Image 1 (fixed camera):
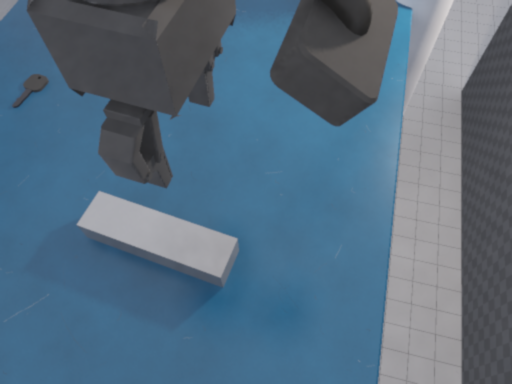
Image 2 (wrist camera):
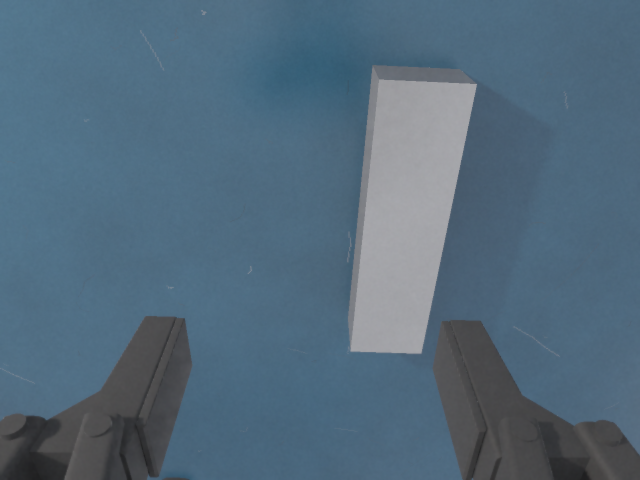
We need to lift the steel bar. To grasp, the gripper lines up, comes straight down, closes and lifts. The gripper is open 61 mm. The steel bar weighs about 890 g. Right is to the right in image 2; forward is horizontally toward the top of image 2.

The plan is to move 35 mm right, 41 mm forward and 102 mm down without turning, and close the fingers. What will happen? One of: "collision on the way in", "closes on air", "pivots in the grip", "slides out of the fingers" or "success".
pivots in the grip
